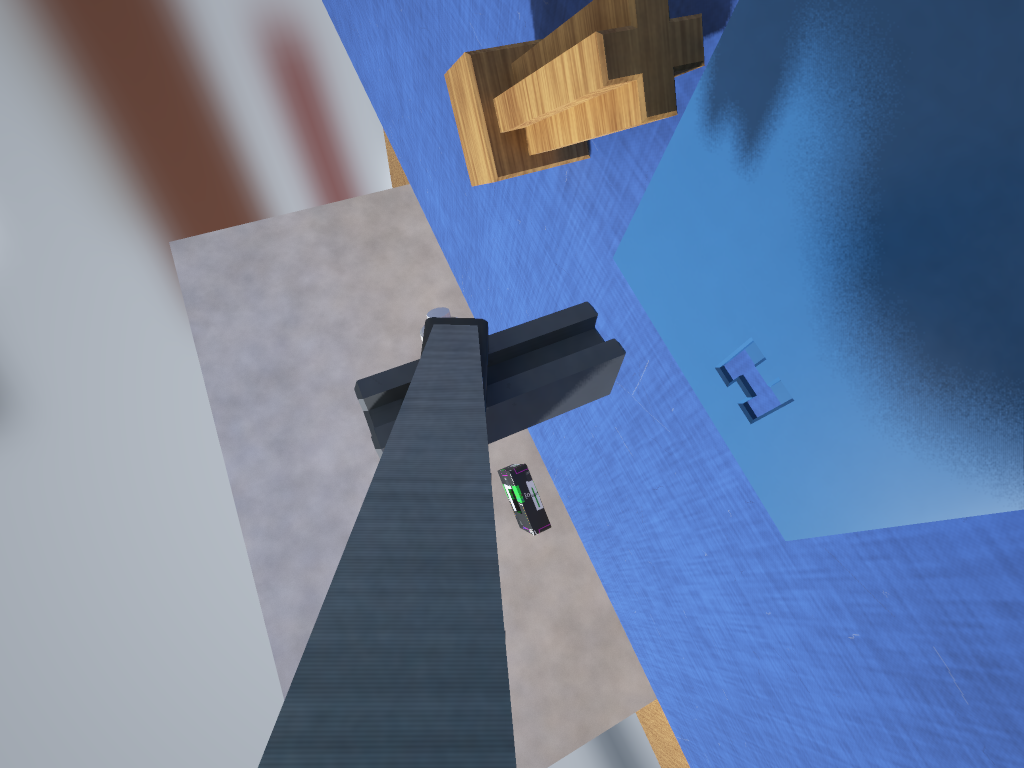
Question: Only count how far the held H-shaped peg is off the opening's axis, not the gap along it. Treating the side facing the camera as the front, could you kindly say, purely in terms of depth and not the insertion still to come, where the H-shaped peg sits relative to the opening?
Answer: In front of it

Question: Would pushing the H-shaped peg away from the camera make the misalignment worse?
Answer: No

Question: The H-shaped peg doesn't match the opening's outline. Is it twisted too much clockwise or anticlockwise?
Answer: anticlockwise

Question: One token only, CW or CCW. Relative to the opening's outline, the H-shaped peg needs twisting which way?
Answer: CW

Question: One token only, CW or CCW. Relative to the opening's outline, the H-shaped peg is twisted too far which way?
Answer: CCW

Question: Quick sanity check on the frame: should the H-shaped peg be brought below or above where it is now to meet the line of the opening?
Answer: Below

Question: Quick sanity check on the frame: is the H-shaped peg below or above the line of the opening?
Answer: Above
